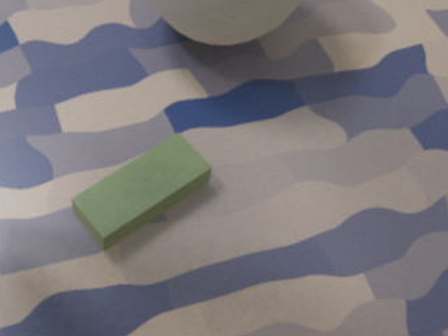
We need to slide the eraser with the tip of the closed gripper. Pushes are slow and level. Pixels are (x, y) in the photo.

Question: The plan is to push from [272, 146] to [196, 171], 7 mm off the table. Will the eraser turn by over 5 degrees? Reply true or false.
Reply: false

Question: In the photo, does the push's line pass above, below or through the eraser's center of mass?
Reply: Through it

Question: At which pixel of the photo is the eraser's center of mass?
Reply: [142, 190]

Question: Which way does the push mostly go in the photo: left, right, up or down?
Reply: left
